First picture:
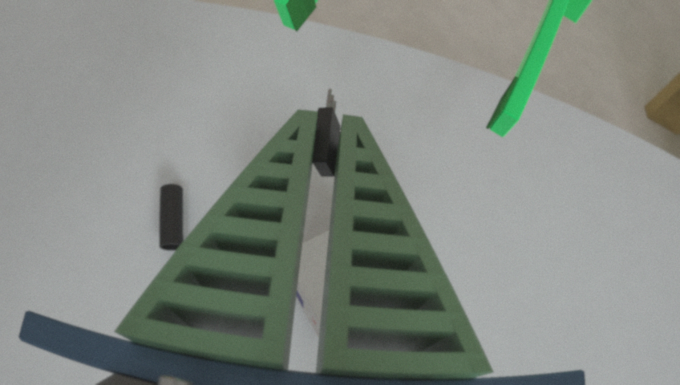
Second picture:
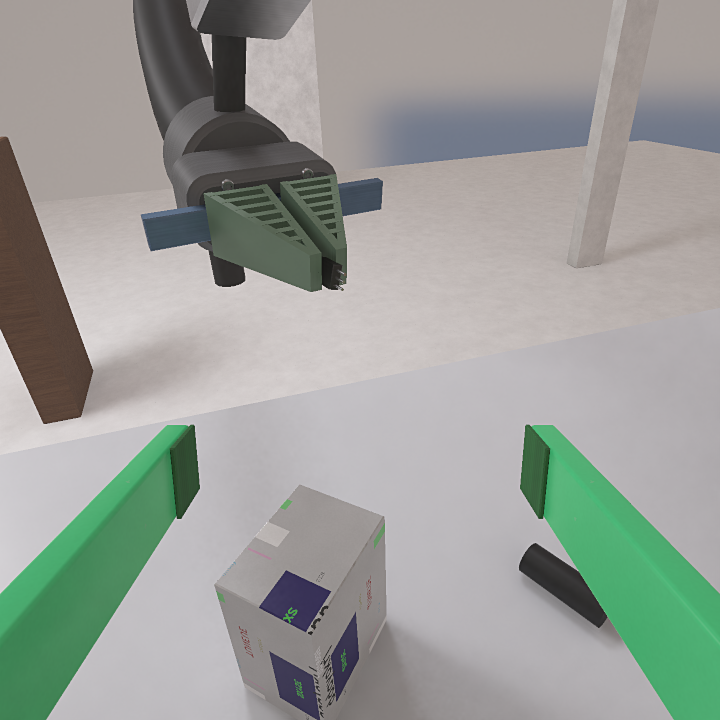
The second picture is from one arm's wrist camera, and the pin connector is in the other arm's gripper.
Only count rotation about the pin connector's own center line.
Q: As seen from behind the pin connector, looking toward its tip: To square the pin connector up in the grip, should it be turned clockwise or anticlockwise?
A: Clockwise
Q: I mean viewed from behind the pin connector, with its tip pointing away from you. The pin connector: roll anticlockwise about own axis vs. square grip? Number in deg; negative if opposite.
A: 17
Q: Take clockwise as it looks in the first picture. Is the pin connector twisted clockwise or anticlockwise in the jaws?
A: Anticlockwise
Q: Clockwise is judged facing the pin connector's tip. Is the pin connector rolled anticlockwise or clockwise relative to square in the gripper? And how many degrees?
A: 17 degrees clockwise
